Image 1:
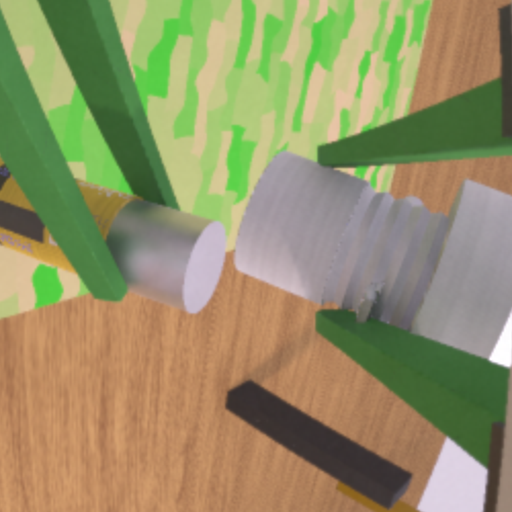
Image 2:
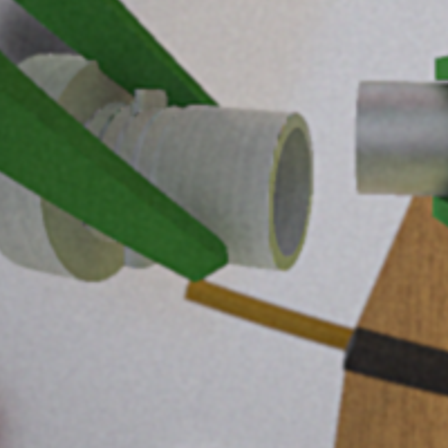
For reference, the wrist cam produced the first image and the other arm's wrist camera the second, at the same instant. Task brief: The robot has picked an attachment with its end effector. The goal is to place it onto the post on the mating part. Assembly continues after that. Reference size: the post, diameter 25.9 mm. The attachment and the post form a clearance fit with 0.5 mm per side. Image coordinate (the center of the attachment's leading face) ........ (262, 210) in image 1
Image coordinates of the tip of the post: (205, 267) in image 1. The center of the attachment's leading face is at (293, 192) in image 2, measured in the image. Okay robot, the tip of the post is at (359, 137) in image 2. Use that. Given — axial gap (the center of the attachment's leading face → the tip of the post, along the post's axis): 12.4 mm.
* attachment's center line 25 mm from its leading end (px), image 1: (353, 246)
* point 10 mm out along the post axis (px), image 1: (239, 278)
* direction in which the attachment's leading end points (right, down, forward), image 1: [-0.92, -0.35, 0.19]
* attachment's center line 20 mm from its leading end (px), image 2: (205, 183)
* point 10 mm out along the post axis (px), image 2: (315, 136)
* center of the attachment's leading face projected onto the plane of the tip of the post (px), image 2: (353, 194)
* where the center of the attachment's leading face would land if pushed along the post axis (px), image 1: (219, 199)
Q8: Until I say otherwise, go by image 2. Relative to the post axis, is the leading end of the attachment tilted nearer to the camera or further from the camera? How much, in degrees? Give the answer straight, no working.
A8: 6.8° nearer
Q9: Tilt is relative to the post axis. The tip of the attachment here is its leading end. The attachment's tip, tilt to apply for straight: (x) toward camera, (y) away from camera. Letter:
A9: y
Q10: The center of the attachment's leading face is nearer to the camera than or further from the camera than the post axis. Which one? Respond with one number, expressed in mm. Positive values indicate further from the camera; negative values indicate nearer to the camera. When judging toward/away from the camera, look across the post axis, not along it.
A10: -14.6
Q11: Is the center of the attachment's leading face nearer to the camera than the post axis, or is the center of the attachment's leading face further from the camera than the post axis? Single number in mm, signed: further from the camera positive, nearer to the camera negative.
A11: -14.6
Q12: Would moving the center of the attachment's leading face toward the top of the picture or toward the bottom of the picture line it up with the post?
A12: up
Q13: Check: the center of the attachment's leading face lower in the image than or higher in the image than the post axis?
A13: lower
